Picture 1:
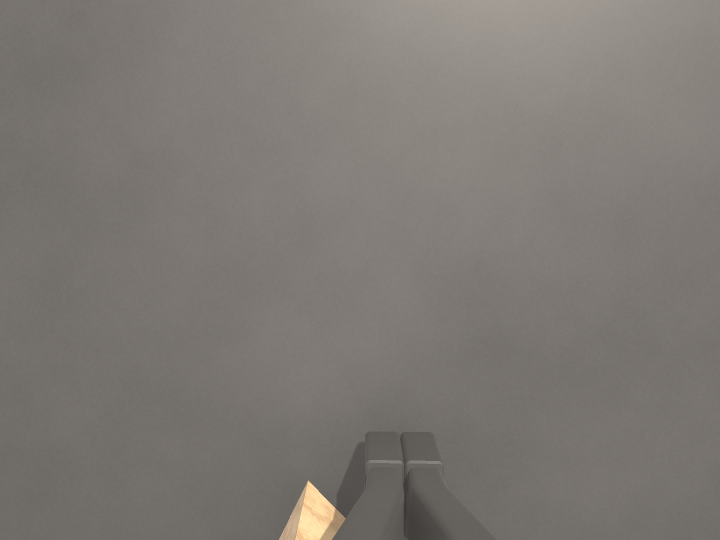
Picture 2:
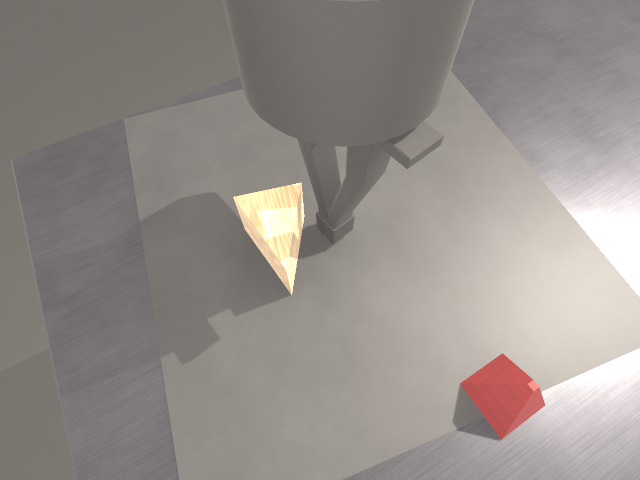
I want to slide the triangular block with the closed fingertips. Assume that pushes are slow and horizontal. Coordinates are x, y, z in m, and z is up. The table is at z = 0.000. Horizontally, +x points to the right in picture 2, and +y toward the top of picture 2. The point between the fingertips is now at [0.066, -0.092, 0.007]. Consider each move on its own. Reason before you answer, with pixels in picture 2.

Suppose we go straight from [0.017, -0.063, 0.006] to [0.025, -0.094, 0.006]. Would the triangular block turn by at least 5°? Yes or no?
Center of mass: [277, 230]
Path: [268, 195] to [276, 231]
The line of the push goes through the center of mass.
That leaves almost no lever to turn it.
Answer: No

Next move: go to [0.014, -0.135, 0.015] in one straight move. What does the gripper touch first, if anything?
Path of the gripper's tip: [334, 228] to [255, 278]
Height above the table: 0.007 m to 0.015 m
After 0.015 m, a finger hits the triangular block at [296, 207].
Answer: The triangular block
